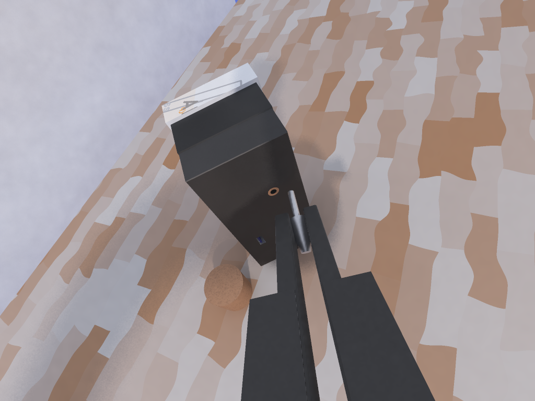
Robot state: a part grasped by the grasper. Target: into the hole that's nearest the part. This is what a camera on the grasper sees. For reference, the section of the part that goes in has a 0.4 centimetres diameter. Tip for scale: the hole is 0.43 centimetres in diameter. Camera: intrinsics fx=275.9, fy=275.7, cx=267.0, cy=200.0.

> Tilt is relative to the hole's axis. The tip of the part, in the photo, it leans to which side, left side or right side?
right

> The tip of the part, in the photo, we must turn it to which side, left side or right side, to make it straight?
left

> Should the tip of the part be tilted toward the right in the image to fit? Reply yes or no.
no

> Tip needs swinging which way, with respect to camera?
Away from the camera.

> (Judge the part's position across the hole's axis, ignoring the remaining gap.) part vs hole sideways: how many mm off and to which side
9.6 mm, right
